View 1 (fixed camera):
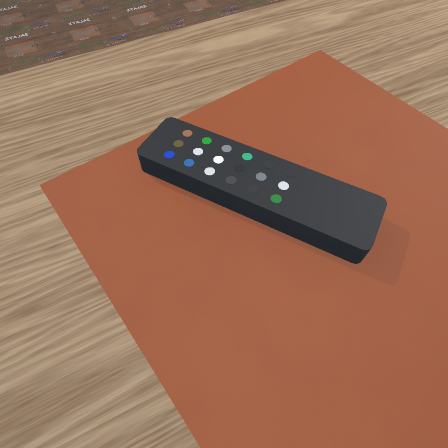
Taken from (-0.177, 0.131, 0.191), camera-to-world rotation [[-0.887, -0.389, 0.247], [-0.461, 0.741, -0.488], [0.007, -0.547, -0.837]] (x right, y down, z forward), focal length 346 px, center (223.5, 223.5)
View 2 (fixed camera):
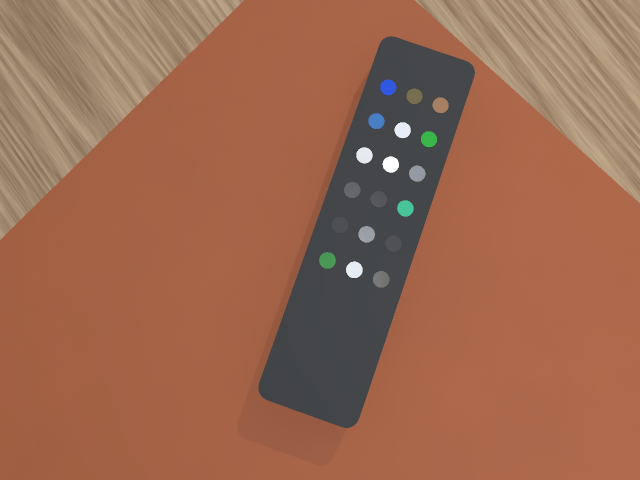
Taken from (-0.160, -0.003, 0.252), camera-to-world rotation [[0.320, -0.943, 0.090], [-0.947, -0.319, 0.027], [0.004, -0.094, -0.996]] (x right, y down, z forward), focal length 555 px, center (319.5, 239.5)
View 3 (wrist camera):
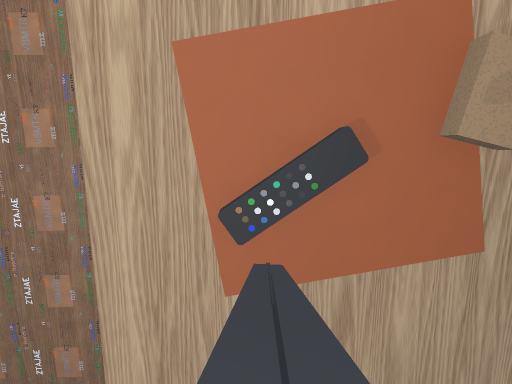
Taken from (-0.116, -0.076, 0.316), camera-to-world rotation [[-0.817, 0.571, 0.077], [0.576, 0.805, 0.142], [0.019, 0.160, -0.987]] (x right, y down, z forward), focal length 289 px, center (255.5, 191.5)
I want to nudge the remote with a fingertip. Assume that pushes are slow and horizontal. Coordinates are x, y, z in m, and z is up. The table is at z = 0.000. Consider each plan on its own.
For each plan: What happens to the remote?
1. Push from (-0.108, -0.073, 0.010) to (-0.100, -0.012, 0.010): It slides, and turns counterclockwise by about 25° (seen from above).
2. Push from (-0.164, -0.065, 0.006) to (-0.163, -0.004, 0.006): It slides, and turns clockwise by about 25° (seen from above).
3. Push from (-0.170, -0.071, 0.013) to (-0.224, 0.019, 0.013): It slides, and turns clockwise by about 25° (seen from above).
